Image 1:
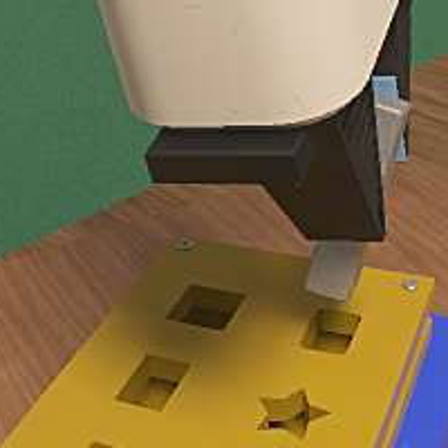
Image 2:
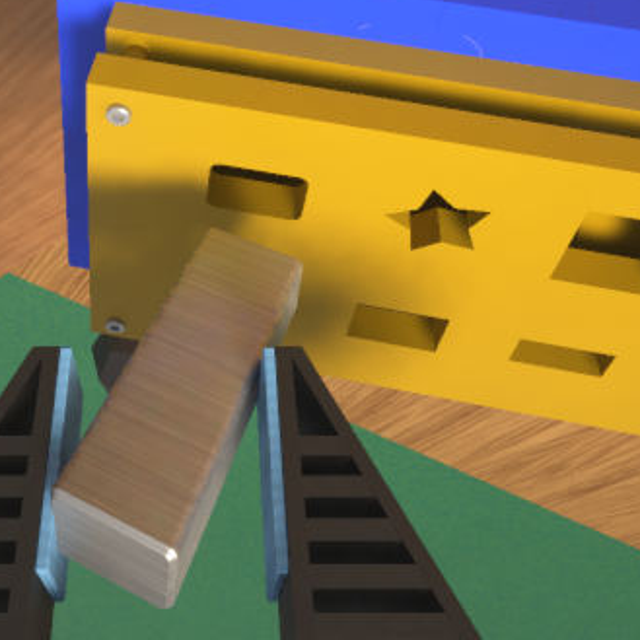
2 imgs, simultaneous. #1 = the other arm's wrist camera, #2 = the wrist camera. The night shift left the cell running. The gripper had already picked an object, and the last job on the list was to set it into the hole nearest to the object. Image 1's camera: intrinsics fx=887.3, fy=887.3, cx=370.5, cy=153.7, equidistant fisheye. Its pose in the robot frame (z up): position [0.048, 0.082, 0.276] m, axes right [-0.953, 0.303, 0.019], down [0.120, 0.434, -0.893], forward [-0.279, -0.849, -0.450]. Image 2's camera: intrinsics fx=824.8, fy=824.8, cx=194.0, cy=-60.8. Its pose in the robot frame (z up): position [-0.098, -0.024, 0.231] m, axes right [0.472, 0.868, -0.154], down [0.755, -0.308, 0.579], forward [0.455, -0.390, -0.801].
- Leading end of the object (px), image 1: (331, 286)
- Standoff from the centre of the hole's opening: 14.0 mm
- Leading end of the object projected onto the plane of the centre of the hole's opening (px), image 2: (260, 192)
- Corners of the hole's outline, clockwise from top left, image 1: (318, 307), (363, 315), (344, 356), (297, 347)
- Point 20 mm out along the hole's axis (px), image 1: (330, 263)
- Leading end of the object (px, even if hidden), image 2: (252, 266)
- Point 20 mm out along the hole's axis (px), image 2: (243, 301)
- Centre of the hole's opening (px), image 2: (256, 192)
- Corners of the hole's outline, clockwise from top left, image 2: (210, 162), (310, 179), (300, 221), (205, 205)
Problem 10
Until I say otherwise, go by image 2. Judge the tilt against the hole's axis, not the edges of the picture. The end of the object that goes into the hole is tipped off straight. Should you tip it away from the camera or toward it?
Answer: toward
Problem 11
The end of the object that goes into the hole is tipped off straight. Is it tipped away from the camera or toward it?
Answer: away
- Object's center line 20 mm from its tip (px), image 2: (202, 366)
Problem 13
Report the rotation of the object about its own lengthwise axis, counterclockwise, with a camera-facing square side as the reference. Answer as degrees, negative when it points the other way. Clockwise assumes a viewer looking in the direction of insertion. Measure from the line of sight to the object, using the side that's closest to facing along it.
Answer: 14
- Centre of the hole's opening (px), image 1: (331, 330)
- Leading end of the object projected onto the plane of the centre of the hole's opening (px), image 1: (331, 332)
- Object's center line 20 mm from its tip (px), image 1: (353, 208)
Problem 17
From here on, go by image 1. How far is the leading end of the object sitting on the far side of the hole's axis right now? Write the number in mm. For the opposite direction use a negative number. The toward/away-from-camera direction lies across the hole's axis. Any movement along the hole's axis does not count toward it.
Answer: -0.8
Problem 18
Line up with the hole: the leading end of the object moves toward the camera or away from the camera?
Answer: Away
